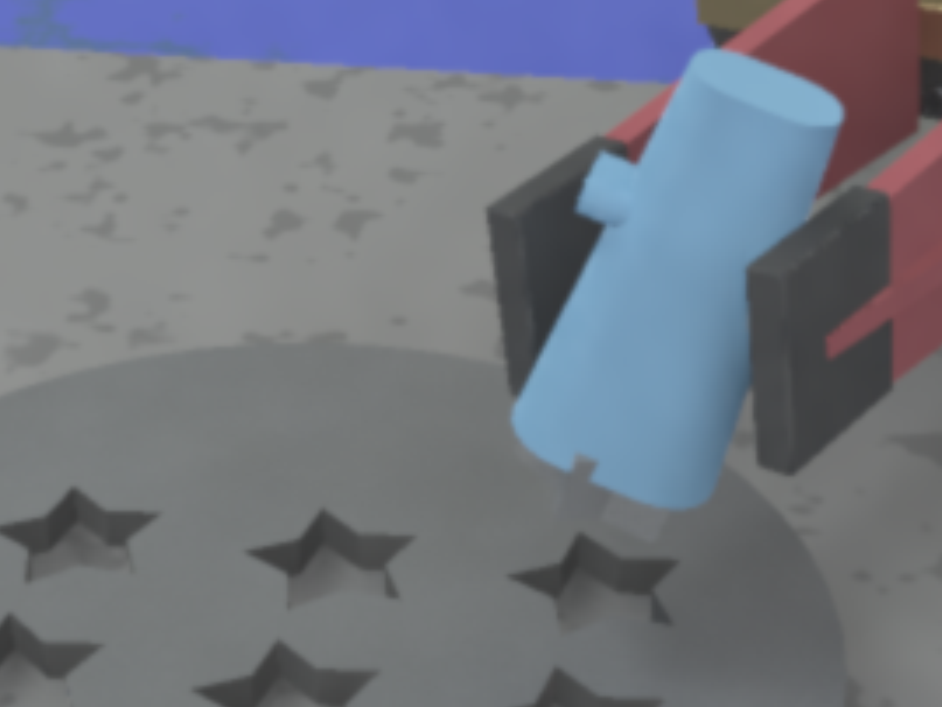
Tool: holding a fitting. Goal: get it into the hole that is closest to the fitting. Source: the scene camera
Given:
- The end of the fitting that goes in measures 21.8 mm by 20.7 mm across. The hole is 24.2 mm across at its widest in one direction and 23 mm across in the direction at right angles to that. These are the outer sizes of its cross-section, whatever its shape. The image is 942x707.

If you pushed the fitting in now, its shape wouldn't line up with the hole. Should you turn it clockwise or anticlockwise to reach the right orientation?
Turn it anticlockwise.
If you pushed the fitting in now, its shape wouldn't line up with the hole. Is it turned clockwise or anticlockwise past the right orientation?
It's turned clockwise past it.
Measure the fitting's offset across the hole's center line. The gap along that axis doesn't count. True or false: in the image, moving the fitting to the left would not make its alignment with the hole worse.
False
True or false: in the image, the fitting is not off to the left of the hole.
False
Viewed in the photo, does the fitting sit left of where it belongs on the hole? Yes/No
Yes
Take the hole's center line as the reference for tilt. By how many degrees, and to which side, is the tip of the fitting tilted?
16° to the left
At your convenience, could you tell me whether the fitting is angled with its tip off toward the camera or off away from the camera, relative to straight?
Away
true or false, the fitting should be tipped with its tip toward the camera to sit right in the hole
true
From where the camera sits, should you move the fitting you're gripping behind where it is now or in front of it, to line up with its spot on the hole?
Behind
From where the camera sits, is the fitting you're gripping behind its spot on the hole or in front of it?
In front
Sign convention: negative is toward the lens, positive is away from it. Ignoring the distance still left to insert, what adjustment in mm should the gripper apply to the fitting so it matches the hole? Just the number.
1.9
